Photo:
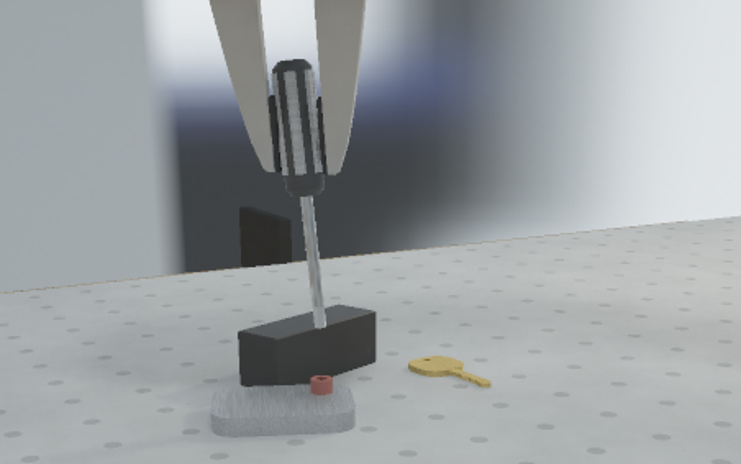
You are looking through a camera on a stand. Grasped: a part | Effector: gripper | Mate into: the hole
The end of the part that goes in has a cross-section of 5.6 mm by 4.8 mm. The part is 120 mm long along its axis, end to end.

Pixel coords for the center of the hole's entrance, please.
(321, 378)
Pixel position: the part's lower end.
(320, 327)
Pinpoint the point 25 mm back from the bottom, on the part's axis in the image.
(314, 274)
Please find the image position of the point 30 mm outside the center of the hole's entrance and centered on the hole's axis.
(320, 317)
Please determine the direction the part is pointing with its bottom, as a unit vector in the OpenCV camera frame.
[0.10, 0.96, 0.26]
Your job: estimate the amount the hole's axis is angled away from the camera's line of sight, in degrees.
73
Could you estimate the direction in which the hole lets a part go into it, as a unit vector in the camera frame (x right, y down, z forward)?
[0.01, 0.95, 0.33]
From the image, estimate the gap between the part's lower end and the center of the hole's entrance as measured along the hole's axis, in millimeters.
25.7
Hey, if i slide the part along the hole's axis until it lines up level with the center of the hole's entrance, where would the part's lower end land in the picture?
(321, 380)
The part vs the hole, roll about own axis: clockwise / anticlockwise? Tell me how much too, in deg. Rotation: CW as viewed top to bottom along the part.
Hard to tell from this view: somewhere between 74 deg clockwise and 10 deg clockwise. I'd look again from closer, or from another side.
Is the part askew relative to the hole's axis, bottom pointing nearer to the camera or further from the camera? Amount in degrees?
4 deg nearer
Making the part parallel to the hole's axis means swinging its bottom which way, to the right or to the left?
left
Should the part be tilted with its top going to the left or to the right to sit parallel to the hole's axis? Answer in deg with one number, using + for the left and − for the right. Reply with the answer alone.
-5
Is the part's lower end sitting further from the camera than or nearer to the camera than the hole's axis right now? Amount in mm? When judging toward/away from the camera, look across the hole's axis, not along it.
Hard to tell from this view: probably between 11.0 mm nearer and 1.0 mm further. A closer look or another angle would help.
